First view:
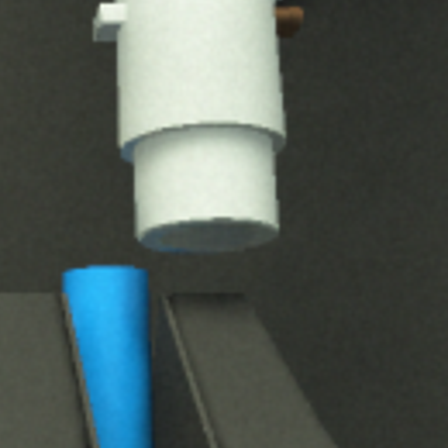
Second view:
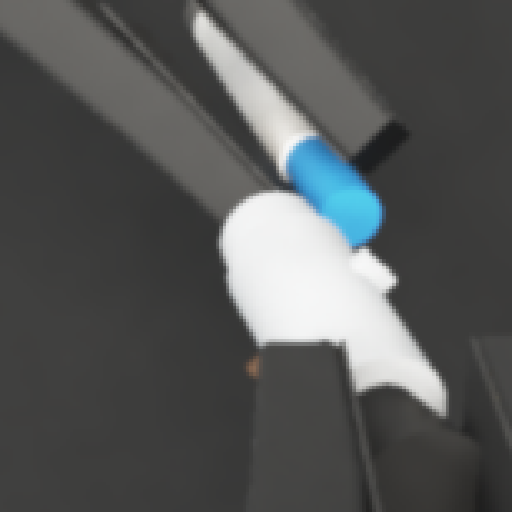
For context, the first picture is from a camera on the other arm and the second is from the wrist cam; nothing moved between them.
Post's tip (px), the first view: (105, 273)
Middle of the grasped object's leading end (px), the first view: (207, 238)
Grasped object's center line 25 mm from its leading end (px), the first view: (194, 14)
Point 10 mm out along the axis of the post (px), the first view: (103, 183)
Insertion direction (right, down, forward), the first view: [0.00, 0.98, -0.20]
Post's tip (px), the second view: (350, 217)
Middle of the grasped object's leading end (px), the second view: (270, 237)
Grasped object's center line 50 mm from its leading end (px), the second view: (389, 434)
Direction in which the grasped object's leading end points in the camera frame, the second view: [-0.23, -0.47, 0.85]
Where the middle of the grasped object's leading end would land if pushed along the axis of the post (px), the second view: (266, 230)
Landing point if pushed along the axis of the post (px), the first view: (208, 261)
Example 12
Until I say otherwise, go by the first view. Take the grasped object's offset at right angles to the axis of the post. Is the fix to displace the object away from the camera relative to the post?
Yes
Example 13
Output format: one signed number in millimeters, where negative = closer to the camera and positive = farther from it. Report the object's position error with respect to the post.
-6
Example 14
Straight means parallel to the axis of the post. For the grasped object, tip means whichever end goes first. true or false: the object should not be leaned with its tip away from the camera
false
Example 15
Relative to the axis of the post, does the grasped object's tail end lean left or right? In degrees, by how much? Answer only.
Left, 1 degree
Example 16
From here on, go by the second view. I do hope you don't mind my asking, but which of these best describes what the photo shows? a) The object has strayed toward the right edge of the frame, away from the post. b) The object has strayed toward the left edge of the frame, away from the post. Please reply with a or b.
b
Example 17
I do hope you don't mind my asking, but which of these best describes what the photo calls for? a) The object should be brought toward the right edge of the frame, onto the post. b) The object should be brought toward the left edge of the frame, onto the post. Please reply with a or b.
a
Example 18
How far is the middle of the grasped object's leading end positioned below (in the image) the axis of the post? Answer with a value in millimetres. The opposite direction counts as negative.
1
